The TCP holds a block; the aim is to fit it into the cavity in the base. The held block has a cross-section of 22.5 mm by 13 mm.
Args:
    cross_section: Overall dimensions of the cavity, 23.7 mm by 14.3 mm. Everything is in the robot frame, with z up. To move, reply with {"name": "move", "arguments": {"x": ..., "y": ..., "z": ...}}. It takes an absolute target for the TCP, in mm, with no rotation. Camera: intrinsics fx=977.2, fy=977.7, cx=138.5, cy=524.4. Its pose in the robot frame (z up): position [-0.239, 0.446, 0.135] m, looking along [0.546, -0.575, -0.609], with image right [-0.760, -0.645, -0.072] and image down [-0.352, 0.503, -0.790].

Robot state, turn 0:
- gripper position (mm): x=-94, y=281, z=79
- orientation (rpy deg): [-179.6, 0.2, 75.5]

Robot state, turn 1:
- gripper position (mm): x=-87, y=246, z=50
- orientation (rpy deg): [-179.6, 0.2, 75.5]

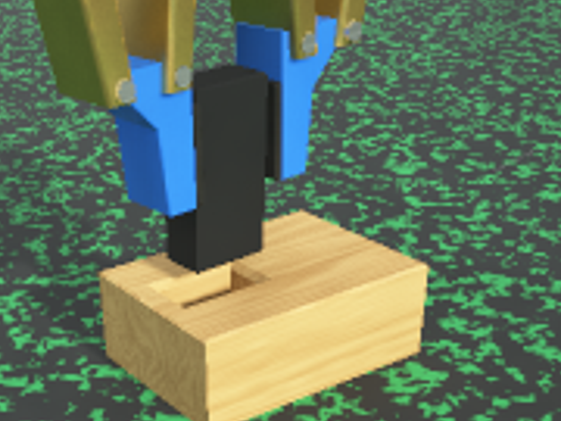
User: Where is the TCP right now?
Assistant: x=-87, y=246, z=50

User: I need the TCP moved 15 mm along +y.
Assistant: {"name": "move", "arguments": {"x": -87, "y": 261, "z": 50}}
